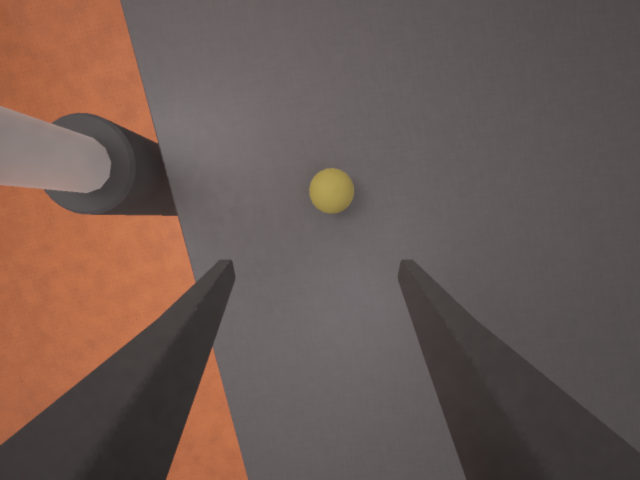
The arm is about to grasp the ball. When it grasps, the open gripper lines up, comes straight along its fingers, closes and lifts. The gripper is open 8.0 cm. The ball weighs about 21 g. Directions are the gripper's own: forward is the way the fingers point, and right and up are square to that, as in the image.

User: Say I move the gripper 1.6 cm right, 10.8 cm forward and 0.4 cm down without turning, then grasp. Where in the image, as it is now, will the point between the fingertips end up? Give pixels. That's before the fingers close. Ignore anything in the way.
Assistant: [335, 197]

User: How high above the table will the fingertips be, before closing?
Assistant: 3.4 cm

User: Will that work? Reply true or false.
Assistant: false

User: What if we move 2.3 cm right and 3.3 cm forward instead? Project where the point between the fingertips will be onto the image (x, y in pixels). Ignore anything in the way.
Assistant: [354, 235]

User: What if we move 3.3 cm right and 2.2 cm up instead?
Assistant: [390, 228]

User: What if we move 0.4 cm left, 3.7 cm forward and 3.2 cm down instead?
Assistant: [310, 274]

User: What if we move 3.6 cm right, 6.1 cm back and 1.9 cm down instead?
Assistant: [429, 429]

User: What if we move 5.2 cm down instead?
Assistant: [316, 340]

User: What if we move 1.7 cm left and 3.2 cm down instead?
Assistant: [285, 316]

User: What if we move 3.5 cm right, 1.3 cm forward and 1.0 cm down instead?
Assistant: [381, 269]
